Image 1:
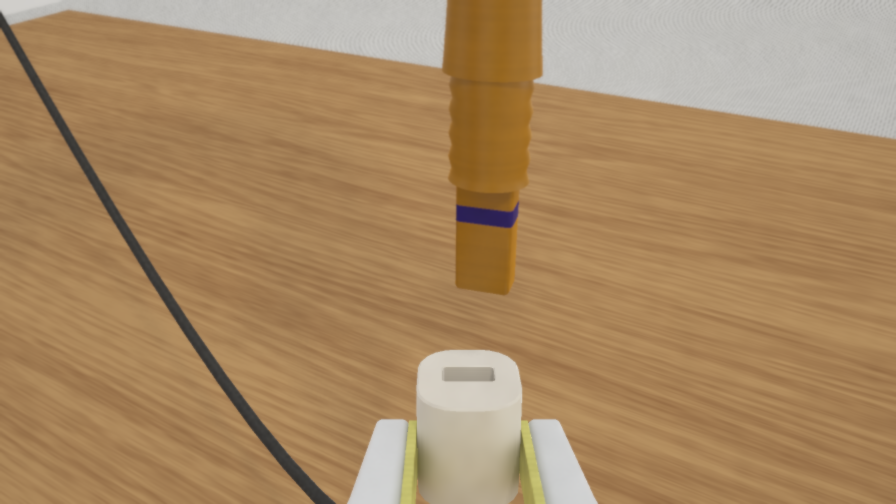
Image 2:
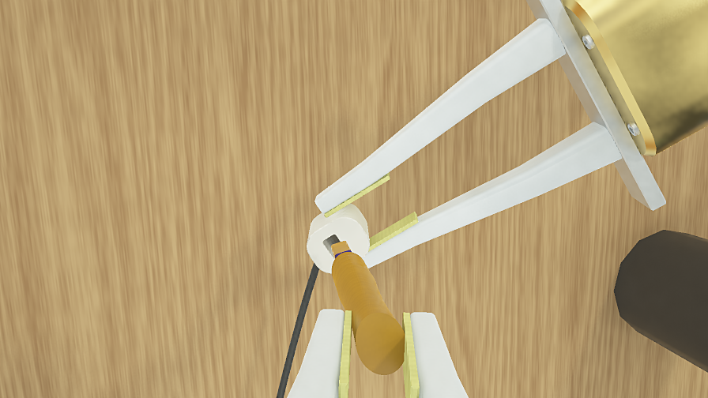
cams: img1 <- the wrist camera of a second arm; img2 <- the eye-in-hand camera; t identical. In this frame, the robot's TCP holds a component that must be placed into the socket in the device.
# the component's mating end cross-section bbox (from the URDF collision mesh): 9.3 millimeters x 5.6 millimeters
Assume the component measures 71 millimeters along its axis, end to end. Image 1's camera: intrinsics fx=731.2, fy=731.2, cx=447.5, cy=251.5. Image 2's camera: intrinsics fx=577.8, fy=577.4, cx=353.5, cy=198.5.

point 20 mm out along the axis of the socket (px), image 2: (334, 268)
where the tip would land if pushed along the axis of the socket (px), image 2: (342, 235)
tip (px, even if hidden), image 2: (342, 254)
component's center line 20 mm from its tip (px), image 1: (488, 173)
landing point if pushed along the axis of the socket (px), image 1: (483, 386)
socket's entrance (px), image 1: (468, 373)

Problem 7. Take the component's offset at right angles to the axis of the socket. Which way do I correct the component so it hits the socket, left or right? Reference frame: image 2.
left

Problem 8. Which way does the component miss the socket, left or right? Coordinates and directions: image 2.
right

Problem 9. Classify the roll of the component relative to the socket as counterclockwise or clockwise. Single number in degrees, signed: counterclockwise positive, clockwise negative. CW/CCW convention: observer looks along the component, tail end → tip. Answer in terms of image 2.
-17

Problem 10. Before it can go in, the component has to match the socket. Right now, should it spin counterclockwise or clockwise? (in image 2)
counterclockwise

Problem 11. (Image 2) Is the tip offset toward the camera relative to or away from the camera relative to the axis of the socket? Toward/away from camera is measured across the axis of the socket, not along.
toward

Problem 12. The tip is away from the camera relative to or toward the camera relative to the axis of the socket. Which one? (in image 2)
toward

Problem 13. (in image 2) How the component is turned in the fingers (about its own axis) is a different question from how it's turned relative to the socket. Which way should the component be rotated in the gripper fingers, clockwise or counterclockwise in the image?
Clockwise

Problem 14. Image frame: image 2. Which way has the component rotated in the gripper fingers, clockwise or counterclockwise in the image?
Counterclockwise

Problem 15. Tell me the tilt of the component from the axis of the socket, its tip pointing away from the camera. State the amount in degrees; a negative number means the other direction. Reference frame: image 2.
5

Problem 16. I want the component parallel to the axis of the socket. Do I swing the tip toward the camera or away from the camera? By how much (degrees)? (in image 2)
toward, 5 degrees
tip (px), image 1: (484, 284)
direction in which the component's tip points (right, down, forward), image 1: [0.00, 0.89, 0.46]
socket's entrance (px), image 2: (335, 247)

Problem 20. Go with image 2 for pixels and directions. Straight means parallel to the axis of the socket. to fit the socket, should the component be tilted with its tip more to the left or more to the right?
right

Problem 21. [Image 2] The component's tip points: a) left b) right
a
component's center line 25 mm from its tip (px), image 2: (352, 277)
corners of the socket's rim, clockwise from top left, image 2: (321, 241), (334, 233), (348, 253), (335, 261)
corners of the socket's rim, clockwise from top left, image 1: (442, 365), (493, 365), (495, 381), (442, 381)

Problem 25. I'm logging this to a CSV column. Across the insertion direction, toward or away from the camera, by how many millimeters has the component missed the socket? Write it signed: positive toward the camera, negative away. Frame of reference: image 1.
5

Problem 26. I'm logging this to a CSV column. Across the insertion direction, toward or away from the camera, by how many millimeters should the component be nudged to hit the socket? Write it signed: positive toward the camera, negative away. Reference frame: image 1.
-5
